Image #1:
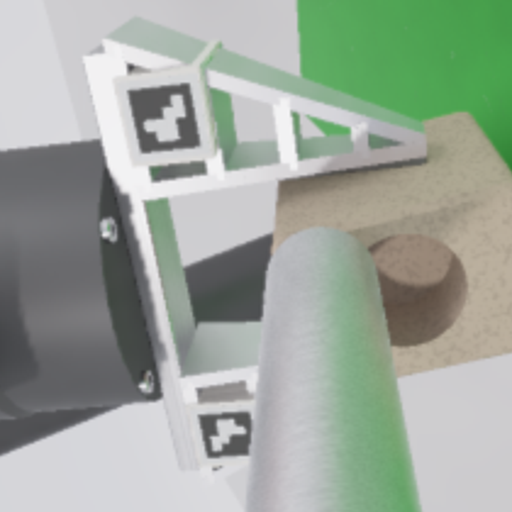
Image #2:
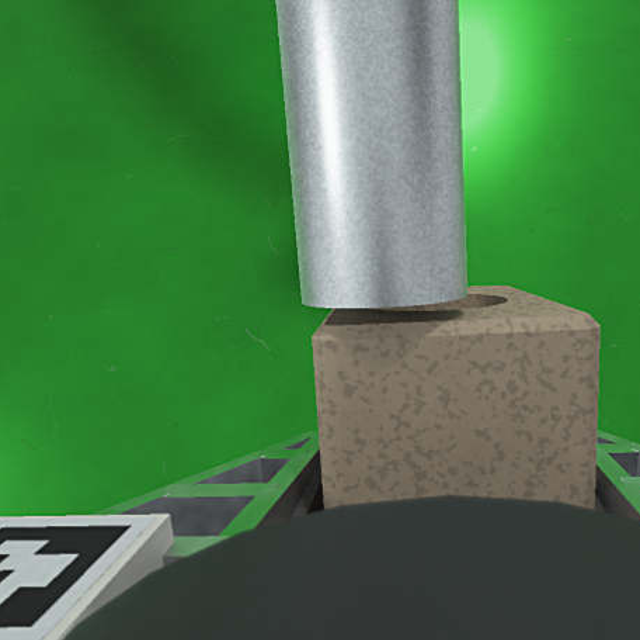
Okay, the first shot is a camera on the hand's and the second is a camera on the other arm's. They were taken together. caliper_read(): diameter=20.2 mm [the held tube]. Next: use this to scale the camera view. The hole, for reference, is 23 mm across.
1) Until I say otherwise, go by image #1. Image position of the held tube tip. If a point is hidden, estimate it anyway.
[321, 280]
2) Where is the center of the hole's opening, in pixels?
[406, 292]
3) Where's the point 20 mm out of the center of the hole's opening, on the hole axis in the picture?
[417, 340]
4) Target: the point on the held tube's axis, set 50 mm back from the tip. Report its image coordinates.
[328, 420]
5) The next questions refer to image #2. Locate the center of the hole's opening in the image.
[432, 300]
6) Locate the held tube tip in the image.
[386, 297]
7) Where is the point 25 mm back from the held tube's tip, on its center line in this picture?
[373, 81]
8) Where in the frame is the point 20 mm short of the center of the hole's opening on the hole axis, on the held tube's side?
[428, 164]
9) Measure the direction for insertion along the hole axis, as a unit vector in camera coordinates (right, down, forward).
[0.02, 0.98, 0.18]
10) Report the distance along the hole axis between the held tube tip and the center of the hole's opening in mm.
2.2 mm
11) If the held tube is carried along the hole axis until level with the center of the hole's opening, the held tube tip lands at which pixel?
[387, 315]
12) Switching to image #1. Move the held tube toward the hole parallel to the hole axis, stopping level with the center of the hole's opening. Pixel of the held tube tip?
[321, 275]
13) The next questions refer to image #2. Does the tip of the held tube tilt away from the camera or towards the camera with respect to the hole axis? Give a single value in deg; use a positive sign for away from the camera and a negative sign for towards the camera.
-0.1
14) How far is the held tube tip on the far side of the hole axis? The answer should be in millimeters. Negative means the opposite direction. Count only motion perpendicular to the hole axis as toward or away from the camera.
-14.9
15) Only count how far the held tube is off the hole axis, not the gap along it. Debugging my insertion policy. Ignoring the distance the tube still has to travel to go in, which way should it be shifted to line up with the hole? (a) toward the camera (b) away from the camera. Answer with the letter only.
b
